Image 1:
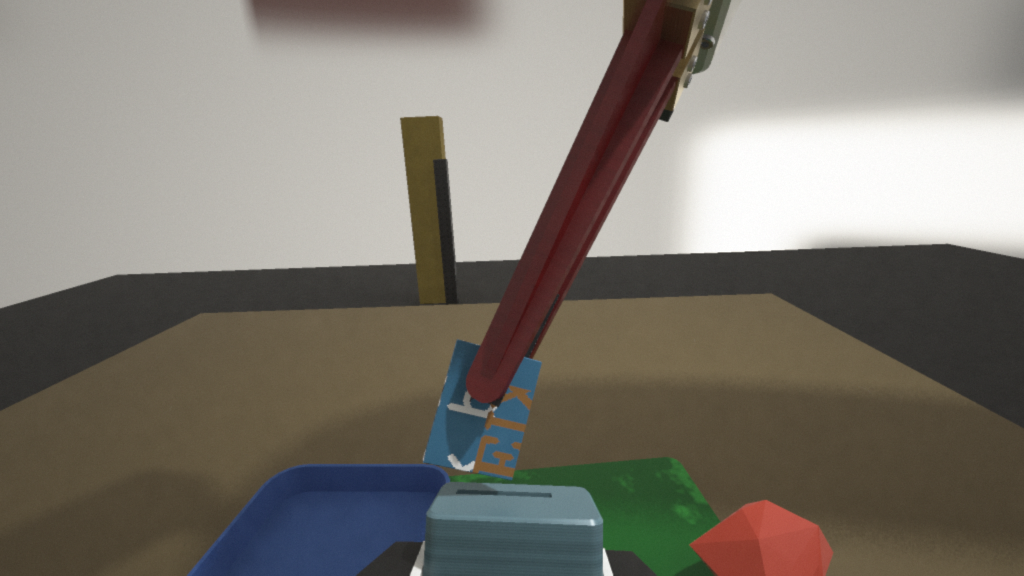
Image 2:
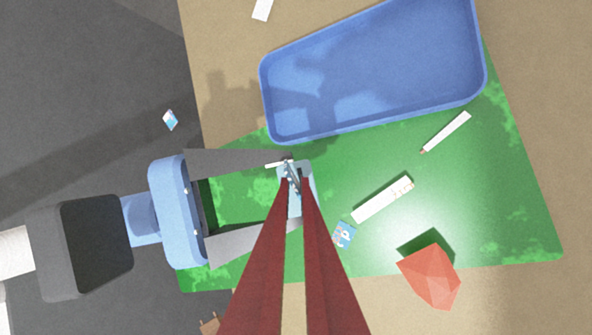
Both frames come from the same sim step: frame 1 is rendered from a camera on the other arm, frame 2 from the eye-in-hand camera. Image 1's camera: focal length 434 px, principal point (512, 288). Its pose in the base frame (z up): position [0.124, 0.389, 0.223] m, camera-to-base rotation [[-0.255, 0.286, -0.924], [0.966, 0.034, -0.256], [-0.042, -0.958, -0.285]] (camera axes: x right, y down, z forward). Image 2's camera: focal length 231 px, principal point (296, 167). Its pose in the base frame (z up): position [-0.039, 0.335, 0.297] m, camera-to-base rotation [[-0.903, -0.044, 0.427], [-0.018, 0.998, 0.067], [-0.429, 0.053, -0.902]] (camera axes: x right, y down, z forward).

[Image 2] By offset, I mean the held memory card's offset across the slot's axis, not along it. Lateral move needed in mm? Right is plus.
7.2 mm

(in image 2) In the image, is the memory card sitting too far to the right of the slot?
No

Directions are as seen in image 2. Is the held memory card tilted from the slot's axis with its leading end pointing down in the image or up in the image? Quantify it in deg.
up, 13°

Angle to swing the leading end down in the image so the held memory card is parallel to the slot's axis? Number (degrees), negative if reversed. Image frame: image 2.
13

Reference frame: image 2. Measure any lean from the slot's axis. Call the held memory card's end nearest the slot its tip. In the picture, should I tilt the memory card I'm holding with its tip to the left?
No

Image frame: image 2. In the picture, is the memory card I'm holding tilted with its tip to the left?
Yes

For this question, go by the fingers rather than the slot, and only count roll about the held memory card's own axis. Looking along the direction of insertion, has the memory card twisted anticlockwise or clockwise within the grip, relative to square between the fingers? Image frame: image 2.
anticlockwise

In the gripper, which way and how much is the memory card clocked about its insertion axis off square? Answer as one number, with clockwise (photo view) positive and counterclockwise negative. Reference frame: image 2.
-28°

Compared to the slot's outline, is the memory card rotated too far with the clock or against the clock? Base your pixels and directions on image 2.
against

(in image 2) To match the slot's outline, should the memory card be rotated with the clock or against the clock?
with

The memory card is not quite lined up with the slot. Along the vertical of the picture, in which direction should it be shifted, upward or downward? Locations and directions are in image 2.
Downward
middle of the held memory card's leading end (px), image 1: (467, 470)
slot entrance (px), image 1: (504, 493)
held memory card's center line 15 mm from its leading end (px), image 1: (483, 413)
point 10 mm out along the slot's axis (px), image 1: (505, 454)
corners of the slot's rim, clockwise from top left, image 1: (457, 489), (551, 493), (552, 497), (455, 493)
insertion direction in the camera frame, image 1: [-0.03, 0.99, -0.15]
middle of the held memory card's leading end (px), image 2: (292, 173)
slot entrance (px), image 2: (302, 184)
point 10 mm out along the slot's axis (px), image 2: (302, 185)
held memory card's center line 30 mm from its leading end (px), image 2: (294, 187)
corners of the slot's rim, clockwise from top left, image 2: (296, 168), (301, 167), (308, 199), (303, 200)
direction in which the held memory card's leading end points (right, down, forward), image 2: [-0.05, -0.25, 0.97]
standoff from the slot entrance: 6.8 mm
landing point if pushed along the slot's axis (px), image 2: (293, 173)
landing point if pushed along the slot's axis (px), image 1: (466, 498)
